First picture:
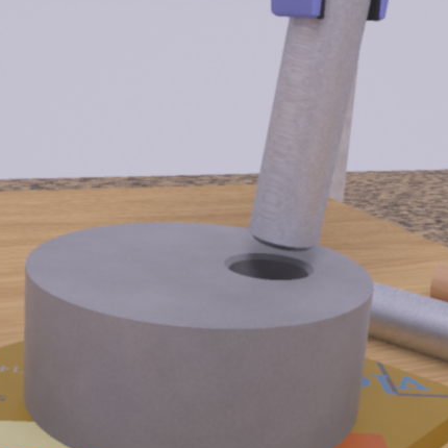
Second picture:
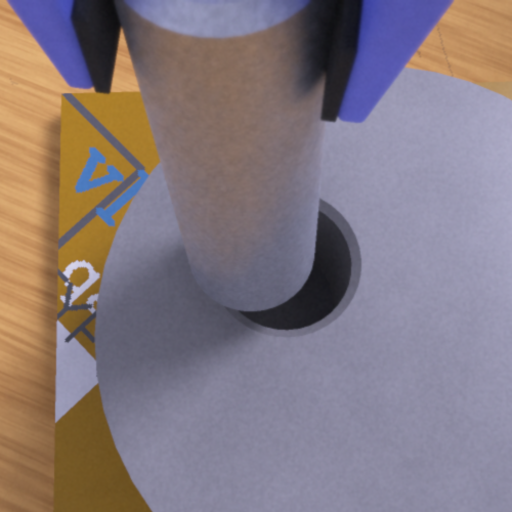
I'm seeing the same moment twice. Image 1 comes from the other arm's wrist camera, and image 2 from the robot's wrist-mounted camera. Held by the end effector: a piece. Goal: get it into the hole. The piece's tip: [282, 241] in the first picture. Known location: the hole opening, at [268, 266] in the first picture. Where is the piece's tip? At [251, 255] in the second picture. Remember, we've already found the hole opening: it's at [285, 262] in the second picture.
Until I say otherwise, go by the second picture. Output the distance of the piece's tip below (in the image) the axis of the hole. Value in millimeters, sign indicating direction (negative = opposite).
0
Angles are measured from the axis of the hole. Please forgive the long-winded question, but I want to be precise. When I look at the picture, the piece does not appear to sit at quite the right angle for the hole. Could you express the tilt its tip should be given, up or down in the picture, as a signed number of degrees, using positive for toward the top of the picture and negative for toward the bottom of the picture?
+5°
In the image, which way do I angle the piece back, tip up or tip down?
Tip up
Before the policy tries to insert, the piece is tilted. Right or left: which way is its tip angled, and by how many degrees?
Right, 3 degrees
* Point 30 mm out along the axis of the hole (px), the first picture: [277, 169]
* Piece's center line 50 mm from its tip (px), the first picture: [314, 81]
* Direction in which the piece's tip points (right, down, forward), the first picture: [-0.18, 0.94, 0.29]
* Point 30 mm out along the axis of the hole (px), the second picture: [295, 213]
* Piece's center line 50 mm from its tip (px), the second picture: [238, 118]
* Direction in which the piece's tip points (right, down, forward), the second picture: [0.06, 0.32, 0.95]
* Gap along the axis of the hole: 7 mm
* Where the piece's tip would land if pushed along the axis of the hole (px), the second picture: [251, 264]
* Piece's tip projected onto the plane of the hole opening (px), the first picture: [280, 262]
